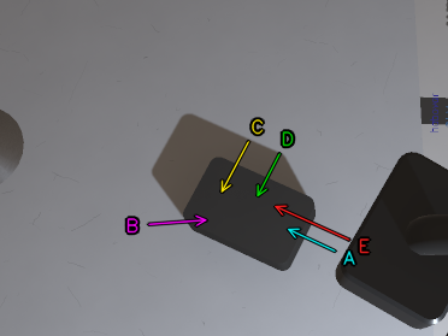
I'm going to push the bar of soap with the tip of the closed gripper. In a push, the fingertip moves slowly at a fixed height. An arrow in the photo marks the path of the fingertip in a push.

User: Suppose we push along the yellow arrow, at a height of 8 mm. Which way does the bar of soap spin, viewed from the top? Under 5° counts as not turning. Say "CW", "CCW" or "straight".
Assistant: CCW

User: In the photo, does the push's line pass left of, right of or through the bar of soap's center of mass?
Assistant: Left of it

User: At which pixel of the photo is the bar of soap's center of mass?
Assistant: (250, 214)
